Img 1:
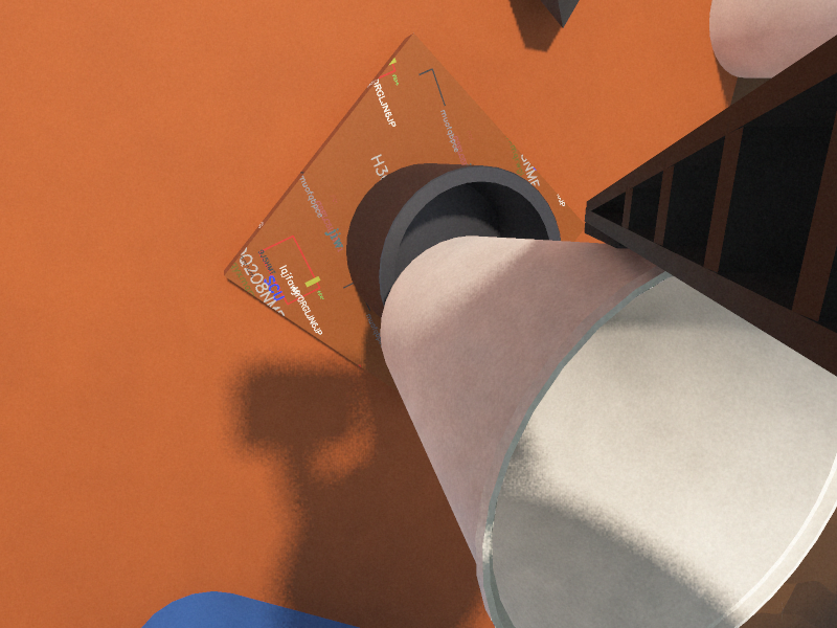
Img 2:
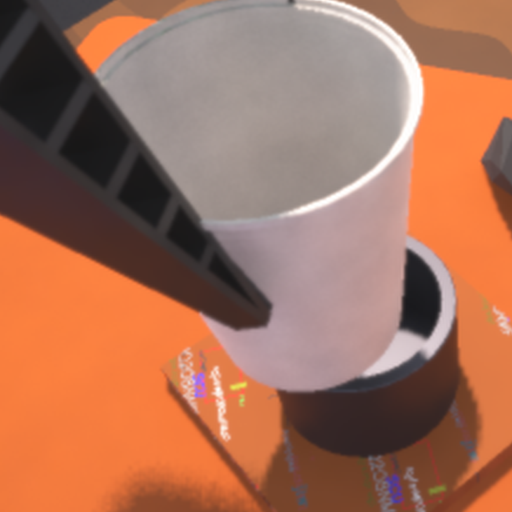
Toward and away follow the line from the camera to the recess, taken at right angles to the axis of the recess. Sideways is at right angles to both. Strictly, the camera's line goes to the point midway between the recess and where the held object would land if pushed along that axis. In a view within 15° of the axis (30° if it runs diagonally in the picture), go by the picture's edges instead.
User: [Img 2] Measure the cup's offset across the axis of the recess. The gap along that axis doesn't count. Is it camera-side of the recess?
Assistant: Yes.
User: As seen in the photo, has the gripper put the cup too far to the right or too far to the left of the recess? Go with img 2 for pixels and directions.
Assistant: It has put it too far to the left.
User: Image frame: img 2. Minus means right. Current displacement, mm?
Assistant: 14 mm
